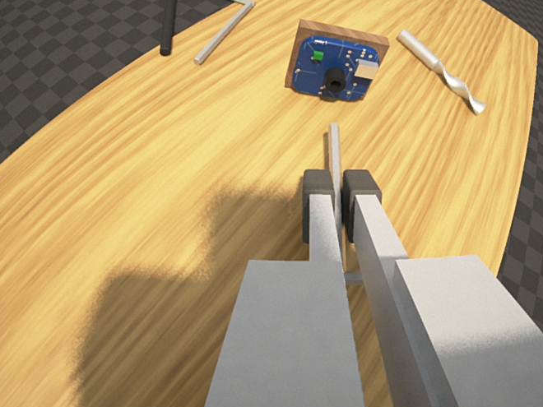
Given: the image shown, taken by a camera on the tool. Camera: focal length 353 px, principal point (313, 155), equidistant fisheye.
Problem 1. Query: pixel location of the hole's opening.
(335, 84)

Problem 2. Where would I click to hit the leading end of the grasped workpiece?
(333, 125)

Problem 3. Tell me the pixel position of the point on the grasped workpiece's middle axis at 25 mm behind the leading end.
(335, 173)

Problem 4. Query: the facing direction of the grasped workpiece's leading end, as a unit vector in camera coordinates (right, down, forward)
[0.00, -0.82, 0.57]

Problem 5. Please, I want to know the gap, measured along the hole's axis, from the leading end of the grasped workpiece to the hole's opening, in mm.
20.4

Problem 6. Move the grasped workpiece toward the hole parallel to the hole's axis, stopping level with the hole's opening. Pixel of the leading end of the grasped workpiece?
(332, 93)

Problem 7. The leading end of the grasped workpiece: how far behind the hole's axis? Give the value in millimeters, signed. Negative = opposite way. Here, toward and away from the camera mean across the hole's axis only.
5.5

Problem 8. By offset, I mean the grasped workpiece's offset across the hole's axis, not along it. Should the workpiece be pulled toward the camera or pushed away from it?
pulled

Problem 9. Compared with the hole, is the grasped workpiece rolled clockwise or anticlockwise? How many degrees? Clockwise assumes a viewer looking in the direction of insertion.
Can't tell exactly from this view: probably between 13 deg clockwise and 18 deg anticlockwise. A closer look or another angle would help.

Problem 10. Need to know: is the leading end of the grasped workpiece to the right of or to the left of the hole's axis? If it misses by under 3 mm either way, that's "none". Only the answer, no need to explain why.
none

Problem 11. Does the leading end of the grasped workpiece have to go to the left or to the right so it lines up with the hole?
Right

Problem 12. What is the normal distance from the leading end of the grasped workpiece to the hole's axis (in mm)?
5.8
